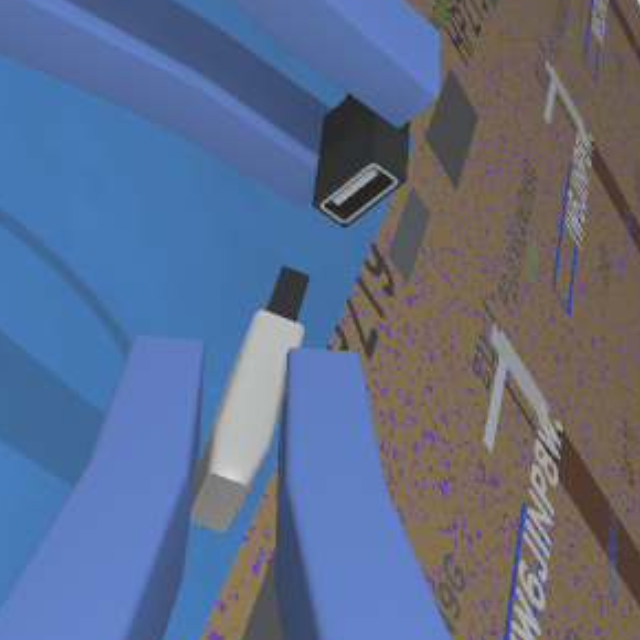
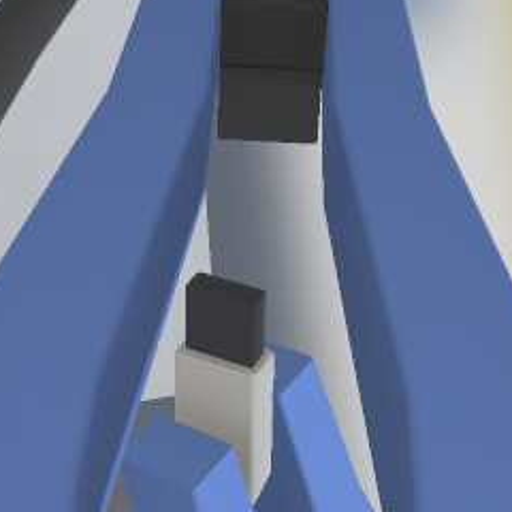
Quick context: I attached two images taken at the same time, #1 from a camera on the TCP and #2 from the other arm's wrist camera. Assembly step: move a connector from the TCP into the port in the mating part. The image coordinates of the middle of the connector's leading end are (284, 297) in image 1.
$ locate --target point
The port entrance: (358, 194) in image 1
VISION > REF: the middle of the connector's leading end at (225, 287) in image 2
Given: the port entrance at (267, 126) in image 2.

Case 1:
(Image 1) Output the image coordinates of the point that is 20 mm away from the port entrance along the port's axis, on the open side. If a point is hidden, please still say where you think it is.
(349, 281)
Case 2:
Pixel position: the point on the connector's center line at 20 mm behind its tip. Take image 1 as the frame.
(255, 387)
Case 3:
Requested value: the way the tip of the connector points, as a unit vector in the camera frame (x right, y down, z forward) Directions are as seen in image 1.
[0.23, -0.67, 0.70]
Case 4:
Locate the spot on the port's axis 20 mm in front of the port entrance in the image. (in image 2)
(262, 227)
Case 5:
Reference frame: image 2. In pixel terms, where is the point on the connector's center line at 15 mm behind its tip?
(224, 366)
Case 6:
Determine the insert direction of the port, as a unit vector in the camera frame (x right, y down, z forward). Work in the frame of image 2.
[0.06, -0.87, -0.49]
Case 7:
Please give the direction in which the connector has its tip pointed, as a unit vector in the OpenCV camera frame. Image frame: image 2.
[0.03, -0.94, -0.35]
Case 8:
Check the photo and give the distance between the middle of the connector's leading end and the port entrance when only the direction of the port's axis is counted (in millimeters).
25.5
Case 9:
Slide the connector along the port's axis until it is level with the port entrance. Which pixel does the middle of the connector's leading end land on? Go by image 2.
(230, 158)
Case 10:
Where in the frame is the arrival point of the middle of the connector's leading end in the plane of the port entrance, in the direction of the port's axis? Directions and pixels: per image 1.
(300, 184)
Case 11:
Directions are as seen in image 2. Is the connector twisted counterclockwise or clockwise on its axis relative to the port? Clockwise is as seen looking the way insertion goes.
Counterclockwise
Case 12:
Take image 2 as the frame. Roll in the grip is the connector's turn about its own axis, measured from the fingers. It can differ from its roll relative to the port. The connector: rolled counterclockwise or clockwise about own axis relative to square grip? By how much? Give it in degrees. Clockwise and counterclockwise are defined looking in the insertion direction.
14° clockwise
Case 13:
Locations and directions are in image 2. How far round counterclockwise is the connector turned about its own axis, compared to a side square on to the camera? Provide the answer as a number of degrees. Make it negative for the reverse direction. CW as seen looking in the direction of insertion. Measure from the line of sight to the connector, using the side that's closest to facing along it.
+26
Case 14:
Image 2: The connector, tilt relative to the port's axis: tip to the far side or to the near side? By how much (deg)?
9° to the far side
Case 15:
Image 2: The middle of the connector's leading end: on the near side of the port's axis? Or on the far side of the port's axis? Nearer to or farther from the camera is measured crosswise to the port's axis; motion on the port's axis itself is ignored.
Near side
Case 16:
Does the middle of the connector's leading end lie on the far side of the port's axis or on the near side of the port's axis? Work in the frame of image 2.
Near side
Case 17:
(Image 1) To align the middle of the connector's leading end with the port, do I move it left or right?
Right
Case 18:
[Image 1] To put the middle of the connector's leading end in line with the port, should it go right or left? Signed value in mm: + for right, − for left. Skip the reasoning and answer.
+9.6
